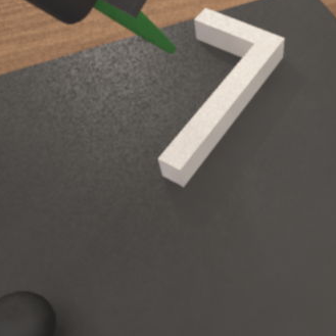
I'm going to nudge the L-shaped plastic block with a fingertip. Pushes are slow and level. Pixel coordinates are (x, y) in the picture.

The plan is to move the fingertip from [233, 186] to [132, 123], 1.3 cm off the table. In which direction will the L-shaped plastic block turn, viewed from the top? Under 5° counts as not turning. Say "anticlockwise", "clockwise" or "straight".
clockwise
